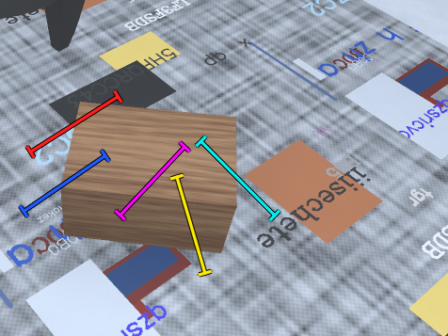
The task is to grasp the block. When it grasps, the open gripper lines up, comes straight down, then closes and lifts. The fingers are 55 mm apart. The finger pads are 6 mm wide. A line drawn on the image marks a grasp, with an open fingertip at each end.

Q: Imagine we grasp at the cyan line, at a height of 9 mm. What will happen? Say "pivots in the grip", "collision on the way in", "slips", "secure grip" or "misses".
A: slips
